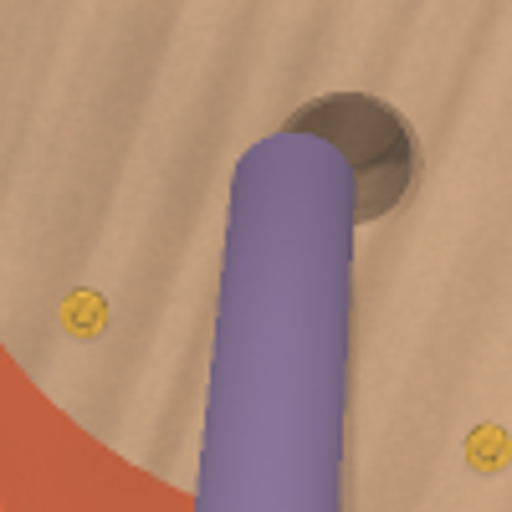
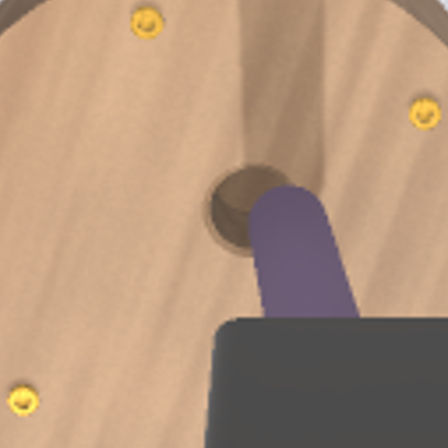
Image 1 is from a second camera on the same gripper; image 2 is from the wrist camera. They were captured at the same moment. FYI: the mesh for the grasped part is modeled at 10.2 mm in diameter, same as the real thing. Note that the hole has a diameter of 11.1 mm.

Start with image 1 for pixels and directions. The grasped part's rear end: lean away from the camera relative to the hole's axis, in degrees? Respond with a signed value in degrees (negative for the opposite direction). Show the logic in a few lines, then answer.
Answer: Leading end at (293, 189)
30 mm back along its center line: (278, 365)
If it were straight, that would be at (295, 326)
The difference has a component of 39.3 px away from the camera
At about 12.41 px/mm, that's 39.3 / 12.41 = 3.2 mm
Its rear end leans asin(3.2 / 30) = 6° that way, so its leading end points towards the camera
So: 6
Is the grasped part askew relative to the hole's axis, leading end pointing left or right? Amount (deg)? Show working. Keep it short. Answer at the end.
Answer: Leading end at (293, 189)
30 mm back along its center line: (278, 365)
If it were straight, that would be at (295, 326)
The difference has a component of 18.3 px left
At about 13.31 px/mm, that's 18.3 / 13.31 = 1.4 mm
Its rear end leans asin(1.4 / 30) = 3° that way, so its leading end points right
So: Right, 3°
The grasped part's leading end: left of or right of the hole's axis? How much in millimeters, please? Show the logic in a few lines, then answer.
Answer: Leading end at (293, 189), hole at (346, 166)
Gap along the axis ≈ 5.6 mm
Pushed straight in, it lands at (292, 166)
Its miss has a component of 53.6 px left
Scale that way ≈ 11.99 px/mm
Offset = 53.6 / 11.99 = 4.5 mm
So: Left, 4.5 mm
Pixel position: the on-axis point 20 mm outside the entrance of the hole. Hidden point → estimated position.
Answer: (351, 252)
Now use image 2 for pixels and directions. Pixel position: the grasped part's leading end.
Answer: (288, 224)
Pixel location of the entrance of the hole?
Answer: (252, 210)
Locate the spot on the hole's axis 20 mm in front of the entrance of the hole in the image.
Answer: (253, 263)
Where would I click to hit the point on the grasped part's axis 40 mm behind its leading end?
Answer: (307, 303)
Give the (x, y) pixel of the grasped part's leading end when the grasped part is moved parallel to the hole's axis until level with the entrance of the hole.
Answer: (287, 210)
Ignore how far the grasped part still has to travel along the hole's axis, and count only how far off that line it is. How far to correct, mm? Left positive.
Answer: 4.5 mm
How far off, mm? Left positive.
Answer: -4.5 mm
